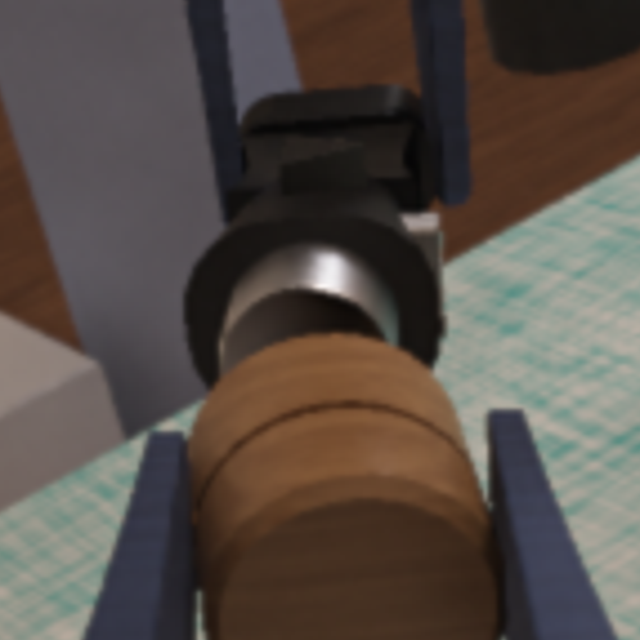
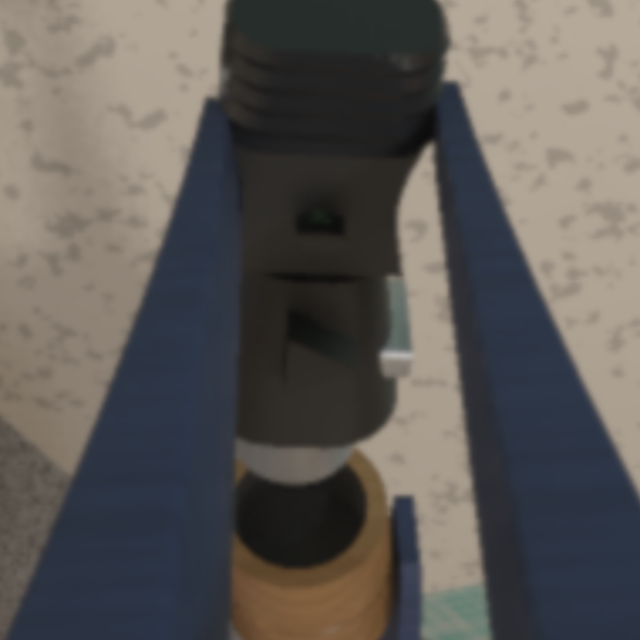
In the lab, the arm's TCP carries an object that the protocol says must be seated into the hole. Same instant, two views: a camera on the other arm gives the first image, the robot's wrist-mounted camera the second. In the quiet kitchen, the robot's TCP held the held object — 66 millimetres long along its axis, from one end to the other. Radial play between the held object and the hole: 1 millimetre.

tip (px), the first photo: (306, 365)
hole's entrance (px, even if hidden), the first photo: (324, 458)
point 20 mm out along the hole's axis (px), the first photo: (302, 350)
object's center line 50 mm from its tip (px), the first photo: (331, 186)
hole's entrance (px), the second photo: (299, 506)
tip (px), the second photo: (290, 432)
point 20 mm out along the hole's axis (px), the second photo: (288, 419)
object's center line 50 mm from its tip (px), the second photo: (324, 130)
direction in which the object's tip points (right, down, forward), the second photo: [-0.06, 0.78, 0.62]
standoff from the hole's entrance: 17.0 mm
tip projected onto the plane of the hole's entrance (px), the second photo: (299, 506)
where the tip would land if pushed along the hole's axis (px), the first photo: (326, 458)

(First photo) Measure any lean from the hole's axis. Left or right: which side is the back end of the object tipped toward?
Right

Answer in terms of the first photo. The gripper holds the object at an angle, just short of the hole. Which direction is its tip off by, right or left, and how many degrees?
Left, 8 degrees

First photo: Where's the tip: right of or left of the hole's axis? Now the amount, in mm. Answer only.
right, 0.1 mm

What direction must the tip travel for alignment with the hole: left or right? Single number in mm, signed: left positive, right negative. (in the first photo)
0.1

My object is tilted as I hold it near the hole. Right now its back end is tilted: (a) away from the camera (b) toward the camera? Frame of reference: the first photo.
a

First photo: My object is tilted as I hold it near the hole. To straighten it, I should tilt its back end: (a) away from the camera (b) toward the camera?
b

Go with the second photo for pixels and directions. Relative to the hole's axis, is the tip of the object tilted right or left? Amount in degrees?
left, 9°

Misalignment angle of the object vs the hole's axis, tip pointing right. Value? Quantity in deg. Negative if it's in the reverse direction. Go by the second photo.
-9
